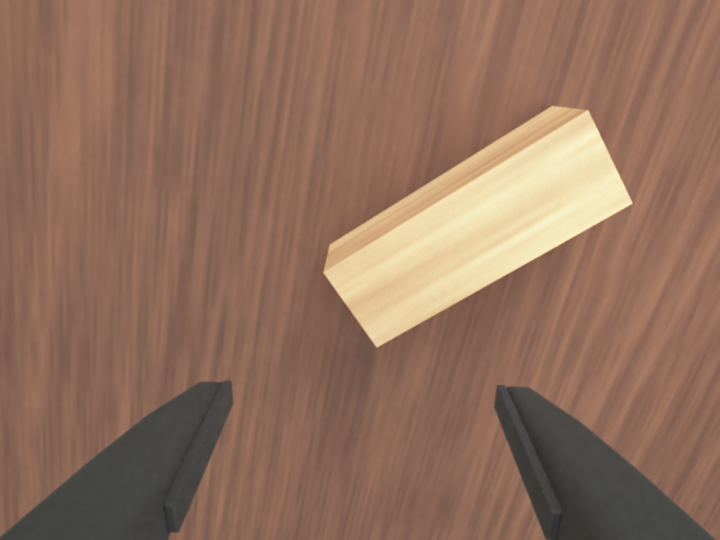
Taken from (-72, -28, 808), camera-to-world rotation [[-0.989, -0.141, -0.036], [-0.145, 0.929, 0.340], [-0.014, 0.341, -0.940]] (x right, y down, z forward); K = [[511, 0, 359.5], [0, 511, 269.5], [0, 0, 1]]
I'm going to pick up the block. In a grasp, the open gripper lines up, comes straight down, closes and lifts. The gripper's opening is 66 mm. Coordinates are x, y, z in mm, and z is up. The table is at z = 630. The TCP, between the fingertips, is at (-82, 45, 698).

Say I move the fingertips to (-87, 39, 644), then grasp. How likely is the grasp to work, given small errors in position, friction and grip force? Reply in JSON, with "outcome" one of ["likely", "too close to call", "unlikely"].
{"outcome": "unlikely"}
